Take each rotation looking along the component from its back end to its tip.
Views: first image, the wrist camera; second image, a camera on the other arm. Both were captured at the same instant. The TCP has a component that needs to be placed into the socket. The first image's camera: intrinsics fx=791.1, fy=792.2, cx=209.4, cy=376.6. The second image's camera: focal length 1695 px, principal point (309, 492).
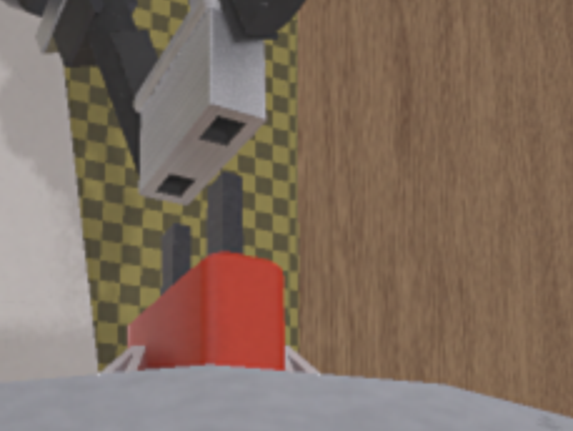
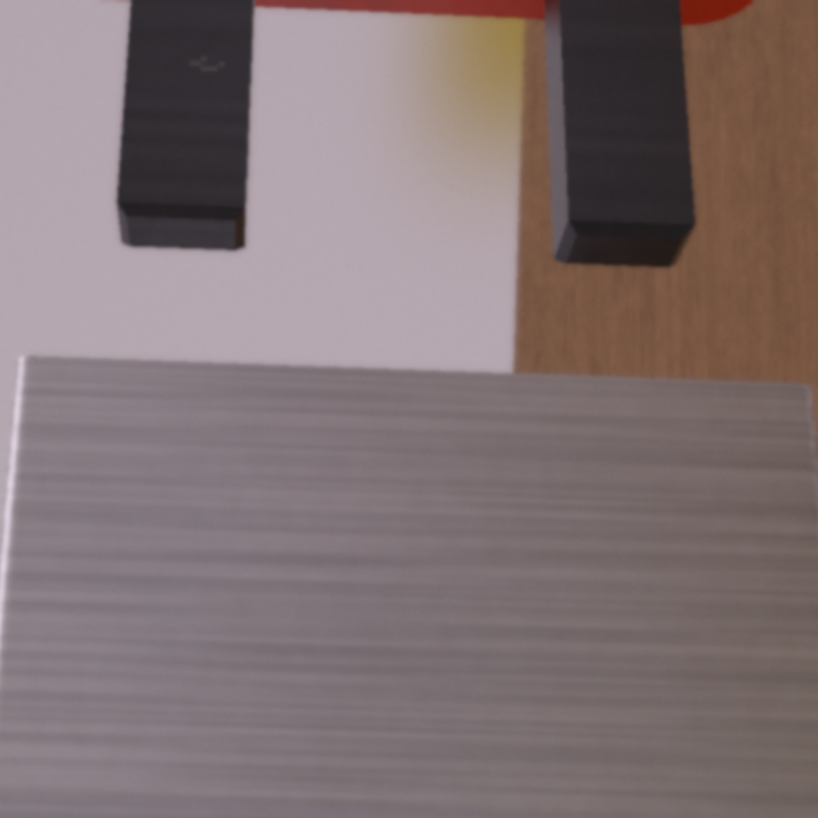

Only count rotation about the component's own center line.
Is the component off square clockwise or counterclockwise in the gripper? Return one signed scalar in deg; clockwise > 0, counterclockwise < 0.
25
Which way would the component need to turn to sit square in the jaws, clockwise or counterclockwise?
Counterclockwise
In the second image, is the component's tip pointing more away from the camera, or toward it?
Toward
